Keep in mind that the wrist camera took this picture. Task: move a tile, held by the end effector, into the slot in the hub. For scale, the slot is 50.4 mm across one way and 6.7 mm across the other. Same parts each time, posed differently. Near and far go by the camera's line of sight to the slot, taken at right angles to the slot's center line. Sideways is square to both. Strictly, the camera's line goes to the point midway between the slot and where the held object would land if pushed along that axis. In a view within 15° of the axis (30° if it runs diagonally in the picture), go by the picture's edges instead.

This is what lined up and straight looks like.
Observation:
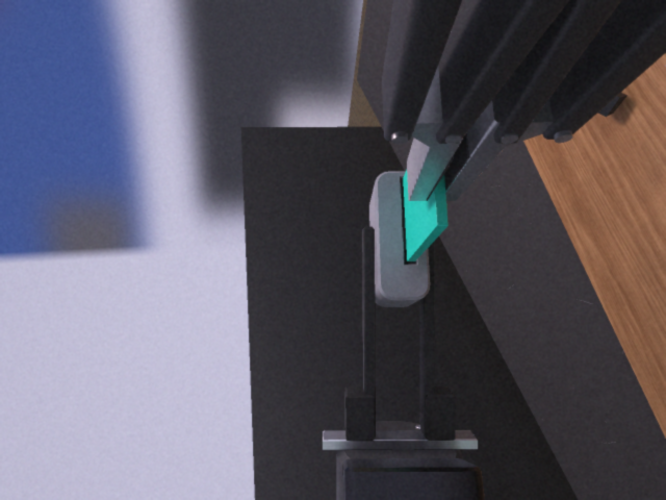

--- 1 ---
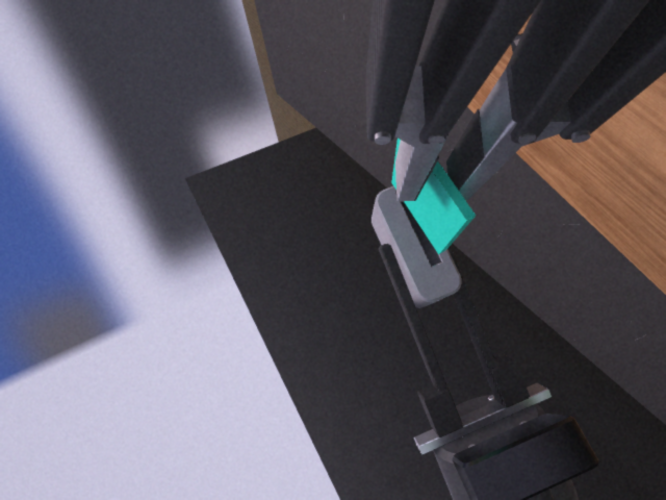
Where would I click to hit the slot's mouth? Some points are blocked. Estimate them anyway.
(418, 225)
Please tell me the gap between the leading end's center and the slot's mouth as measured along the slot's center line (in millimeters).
19.0 mm

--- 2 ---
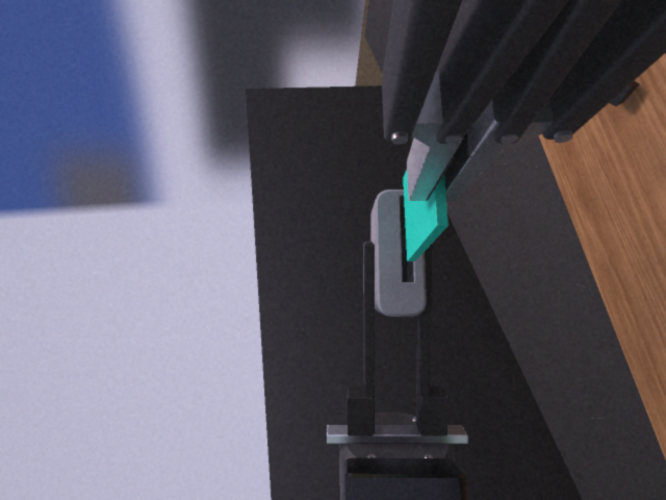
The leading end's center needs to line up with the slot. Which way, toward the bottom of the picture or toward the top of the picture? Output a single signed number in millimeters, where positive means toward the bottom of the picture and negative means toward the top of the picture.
9.1
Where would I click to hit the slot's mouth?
(407, 238)
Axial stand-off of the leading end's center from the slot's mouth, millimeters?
Unclear from nearly end-on: roughly 1 to 26 mm. A side view would settle it.

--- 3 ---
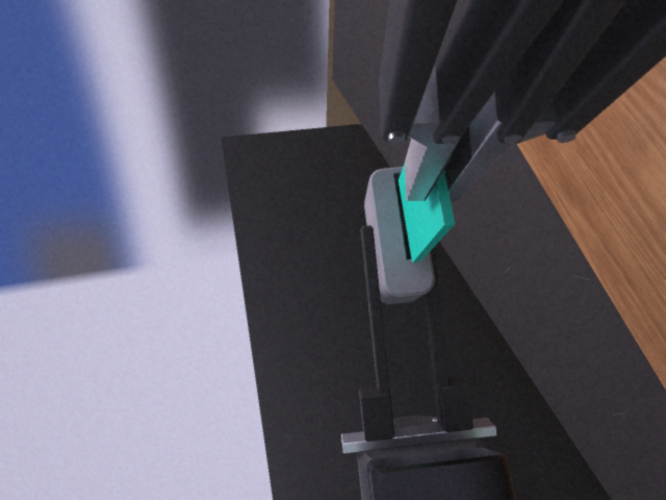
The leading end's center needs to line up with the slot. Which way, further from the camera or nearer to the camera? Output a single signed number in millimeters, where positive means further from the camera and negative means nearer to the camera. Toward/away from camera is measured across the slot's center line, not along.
2.2
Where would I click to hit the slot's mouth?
(406, 214)
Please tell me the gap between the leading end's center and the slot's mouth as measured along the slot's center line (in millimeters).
0.5 mm

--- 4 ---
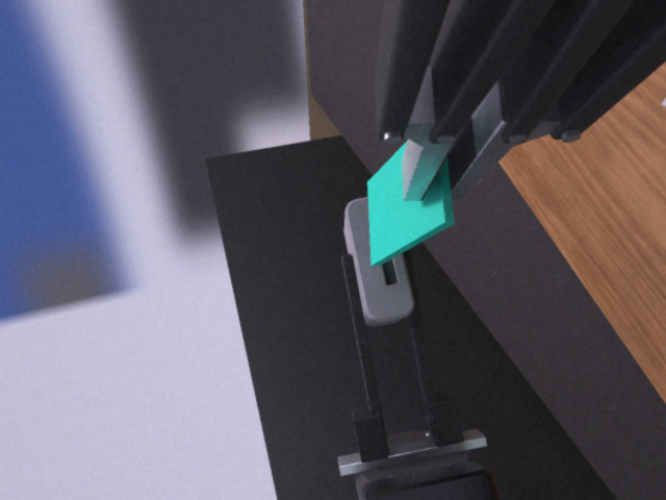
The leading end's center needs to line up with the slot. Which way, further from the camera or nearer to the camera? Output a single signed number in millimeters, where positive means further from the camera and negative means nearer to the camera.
-2.9
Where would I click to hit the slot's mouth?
(382, 241)
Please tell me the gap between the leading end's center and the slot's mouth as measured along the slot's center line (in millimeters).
17.4 mm

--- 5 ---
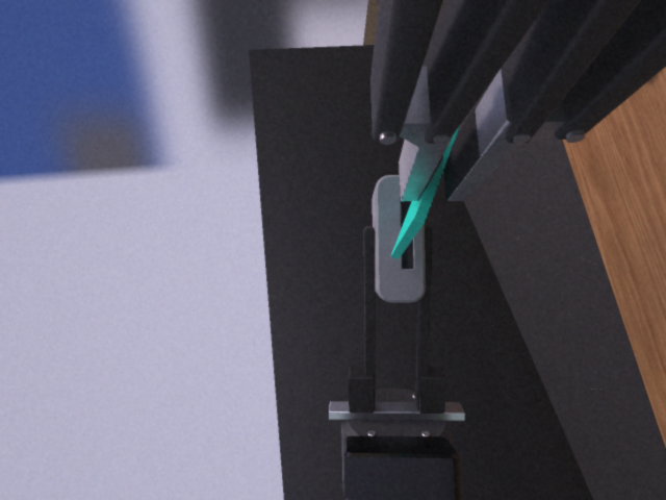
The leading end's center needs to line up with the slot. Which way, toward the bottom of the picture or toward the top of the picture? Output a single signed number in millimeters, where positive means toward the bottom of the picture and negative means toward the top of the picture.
2.5
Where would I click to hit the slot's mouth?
(407, 225)
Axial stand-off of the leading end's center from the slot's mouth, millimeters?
Unclear from nearly end-on: roughly 0 to 24 mm. A side view would settle it.

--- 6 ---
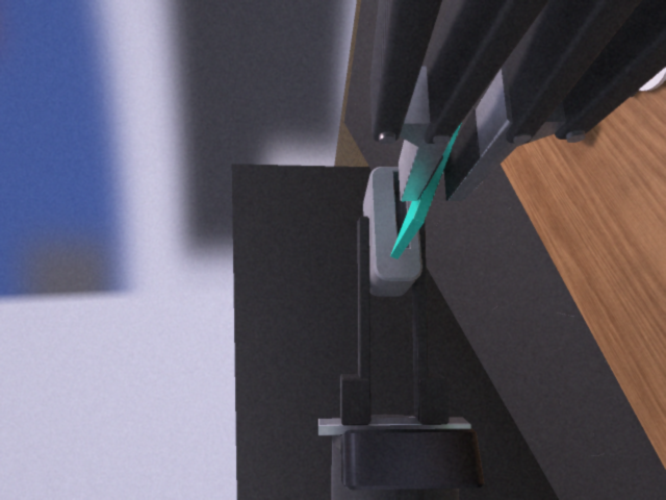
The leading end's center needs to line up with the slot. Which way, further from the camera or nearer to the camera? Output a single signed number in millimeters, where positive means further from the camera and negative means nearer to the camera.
11.8
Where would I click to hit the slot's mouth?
(401, 208)
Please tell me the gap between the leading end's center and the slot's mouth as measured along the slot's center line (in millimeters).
14.7 mm

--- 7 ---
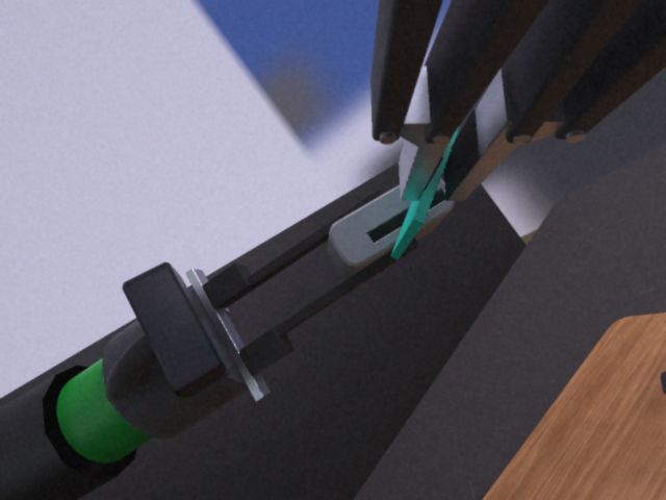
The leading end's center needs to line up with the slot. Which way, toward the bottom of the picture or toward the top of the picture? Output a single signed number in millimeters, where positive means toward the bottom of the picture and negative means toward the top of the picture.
-2.4
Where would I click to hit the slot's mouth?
(408, 215)
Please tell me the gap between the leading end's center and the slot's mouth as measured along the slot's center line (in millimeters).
0.9 mm
